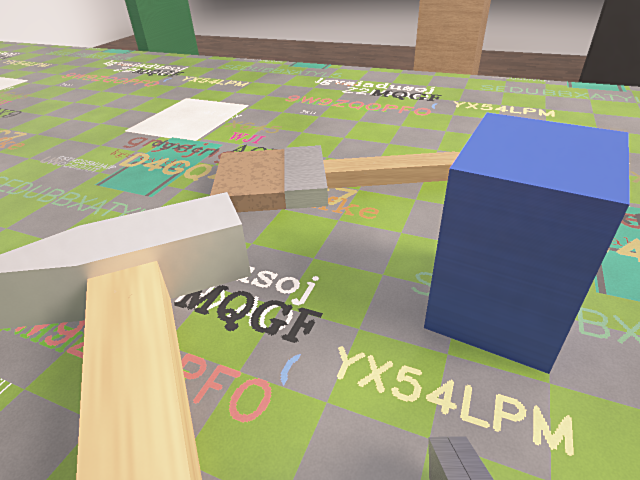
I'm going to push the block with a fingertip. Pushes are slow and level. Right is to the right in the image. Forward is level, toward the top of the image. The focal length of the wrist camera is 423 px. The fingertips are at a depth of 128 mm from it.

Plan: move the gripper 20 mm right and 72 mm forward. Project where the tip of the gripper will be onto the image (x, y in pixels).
[453, 289]

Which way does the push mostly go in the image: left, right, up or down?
up

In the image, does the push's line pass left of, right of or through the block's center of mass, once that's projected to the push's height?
Left of it

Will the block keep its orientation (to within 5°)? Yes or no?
No
